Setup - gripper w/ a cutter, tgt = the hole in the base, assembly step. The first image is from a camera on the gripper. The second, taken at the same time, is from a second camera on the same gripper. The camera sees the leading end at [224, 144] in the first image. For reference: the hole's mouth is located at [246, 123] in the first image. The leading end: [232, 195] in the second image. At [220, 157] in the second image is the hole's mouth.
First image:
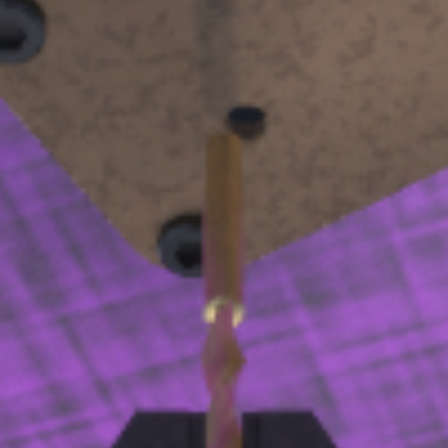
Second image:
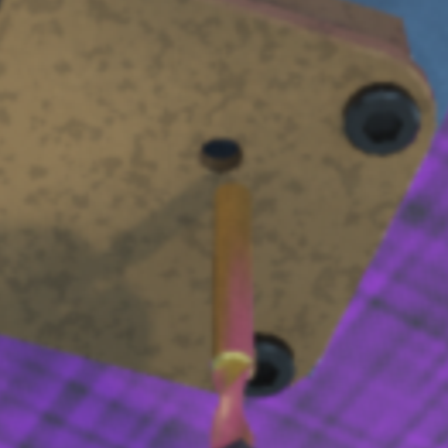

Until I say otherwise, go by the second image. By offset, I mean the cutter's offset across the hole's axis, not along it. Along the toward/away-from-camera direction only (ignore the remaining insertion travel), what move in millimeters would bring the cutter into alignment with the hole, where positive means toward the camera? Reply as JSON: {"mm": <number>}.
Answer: {"mm": 2}
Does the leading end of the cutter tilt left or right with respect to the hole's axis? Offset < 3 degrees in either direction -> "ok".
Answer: ok
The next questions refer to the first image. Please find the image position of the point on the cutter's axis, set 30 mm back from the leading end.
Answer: [224, 396]
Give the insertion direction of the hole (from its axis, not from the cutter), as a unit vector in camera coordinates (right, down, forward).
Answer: [0.00, -0.52, 0.85]
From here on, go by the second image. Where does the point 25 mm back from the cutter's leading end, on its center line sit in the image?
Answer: [232, 402]
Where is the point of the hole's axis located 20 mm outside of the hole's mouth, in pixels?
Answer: [225, 305]
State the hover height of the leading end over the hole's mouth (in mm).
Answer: 3 mm
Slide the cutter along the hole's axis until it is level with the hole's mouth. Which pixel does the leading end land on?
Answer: [231, 173]
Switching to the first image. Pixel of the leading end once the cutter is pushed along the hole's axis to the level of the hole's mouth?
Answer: [224, 121]
